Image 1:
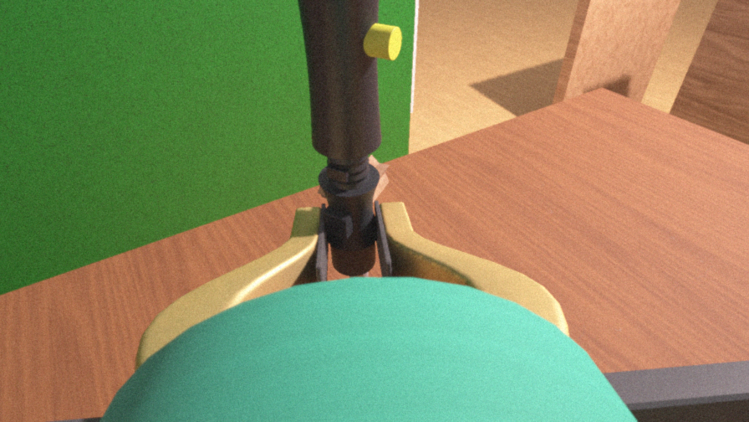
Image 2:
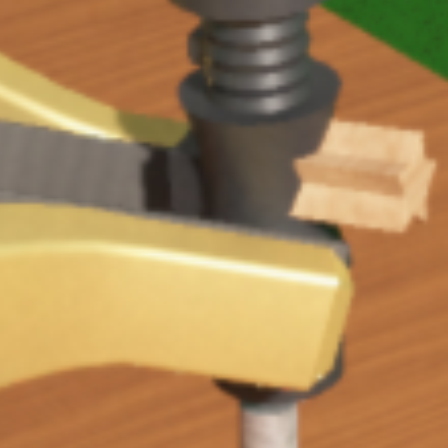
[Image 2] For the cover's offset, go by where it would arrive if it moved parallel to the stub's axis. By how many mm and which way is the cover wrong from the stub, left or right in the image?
1.0 mm right

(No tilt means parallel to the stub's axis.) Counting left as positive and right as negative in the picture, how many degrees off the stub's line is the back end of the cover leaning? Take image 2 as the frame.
3°

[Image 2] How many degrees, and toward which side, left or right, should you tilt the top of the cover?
3 degrees, right

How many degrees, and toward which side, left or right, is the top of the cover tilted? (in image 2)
3 degrees, left

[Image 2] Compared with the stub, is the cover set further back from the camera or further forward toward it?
Further back
